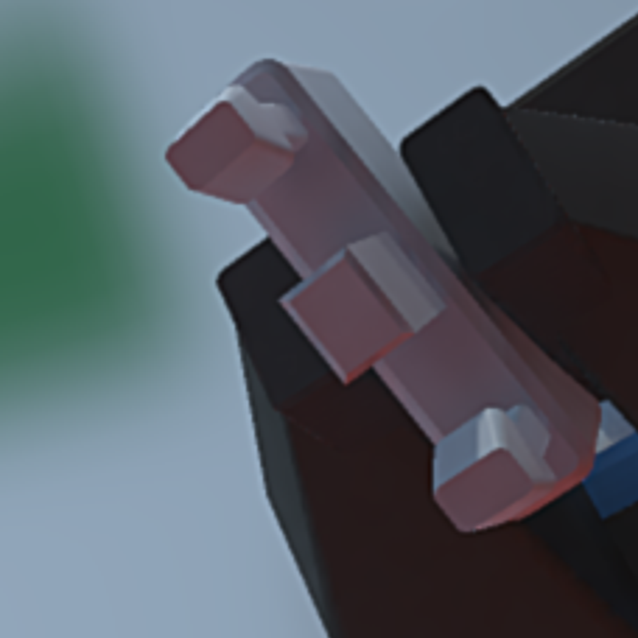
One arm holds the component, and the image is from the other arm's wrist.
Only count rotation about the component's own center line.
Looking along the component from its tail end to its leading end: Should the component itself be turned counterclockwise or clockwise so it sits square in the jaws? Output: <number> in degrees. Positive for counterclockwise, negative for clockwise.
4.2
